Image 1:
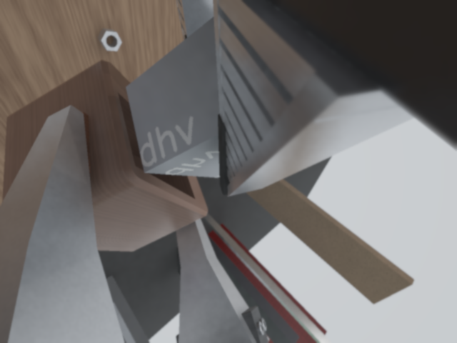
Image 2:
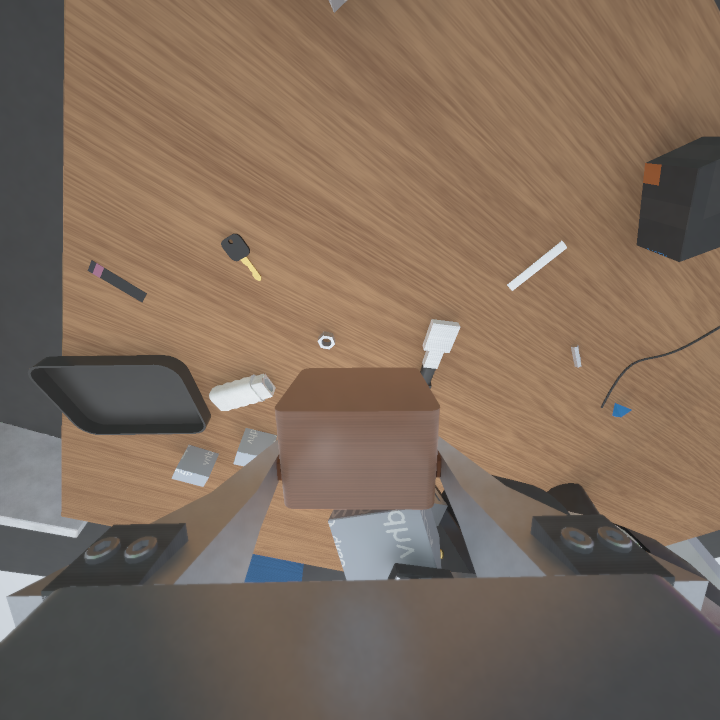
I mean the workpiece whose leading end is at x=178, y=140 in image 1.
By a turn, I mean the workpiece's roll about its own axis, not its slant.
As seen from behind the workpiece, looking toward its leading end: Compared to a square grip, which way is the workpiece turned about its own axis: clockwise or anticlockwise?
anticlockwise
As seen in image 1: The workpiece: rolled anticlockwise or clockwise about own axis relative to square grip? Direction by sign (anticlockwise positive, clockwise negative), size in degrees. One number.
22
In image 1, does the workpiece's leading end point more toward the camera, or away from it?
away
